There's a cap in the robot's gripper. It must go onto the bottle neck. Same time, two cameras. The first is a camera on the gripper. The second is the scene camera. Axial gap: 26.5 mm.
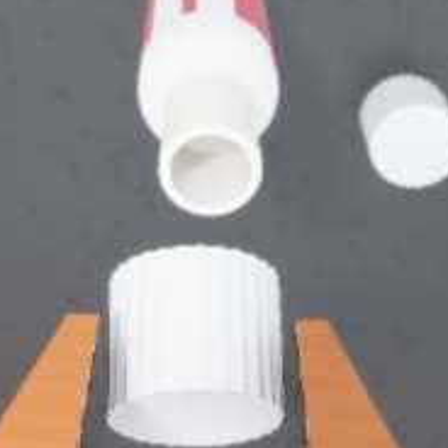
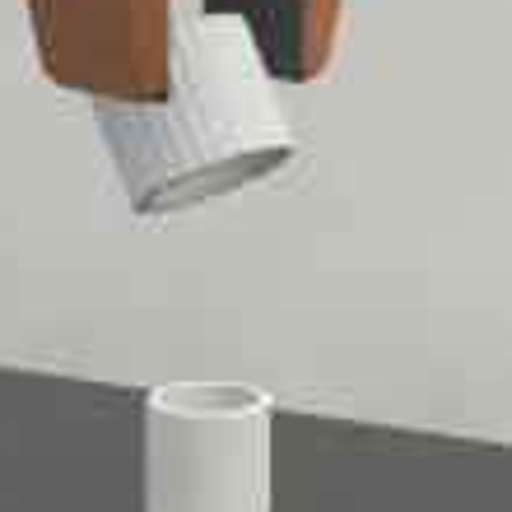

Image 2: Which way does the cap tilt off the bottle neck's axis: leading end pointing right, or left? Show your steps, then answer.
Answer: Leading end at [214, 179]
10 mm back along its center line: [184, 103]
If it were straight, that would be at [215, 98]
The difference has a component of 30.9 px left
At about 8.4 px/mm, that's 30.9 / 8.4 = 3.7 mm
Its rear end leans asin(3.7 / 10) = 22° that way, so its leading end points right
Answer: Right
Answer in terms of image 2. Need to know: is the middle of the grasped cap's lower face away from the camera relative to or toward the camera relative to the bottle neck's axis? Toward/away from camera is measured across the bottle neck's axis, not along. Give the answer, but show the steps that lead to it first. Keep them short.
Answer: Image 2: leading end at [214, 179], bottle neck at [209, 397]
Image 1: leading end at [194, 283], bottle neck at [210, 171]
Let g be the gap along the axis, d the offset away from image 2's camera, and s the offset to the right in image 2
s ≈ 0.3 mm
In image 2 it looks 26.3 mm out along the axis: 0.96 g + 0.29 d = 26.3
In image 1 it looks -2.3 mm across the axis (right is positive): -0.7 d - 0.72 s = -2.3
Solving: g = 26.5 mm, d = 3.0 mm
Answer: Away
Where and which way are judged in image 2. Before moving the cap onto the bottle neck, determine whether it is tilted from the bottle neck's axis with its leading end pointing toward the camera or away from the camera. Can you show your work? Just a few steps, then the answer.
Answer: If it were straight, the cap would be seen about 76° from end-on
It's seen about 100° from end-on
Its rear end leans 100 - 76 = 24° away from the camera, so its leading end points toward the camera
Answer: Toward
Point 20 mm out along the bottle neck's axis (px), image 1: [212, 242]
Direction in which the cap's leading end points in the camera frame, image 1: [-0.01, -0.81, 0.58]
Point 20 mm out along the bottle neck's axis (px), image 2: [211, 238]
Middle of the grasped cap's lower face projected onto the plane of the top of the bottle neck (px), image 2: [211, 390]
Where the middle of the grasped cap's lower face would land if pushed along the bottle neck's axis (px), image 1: [194, 183]
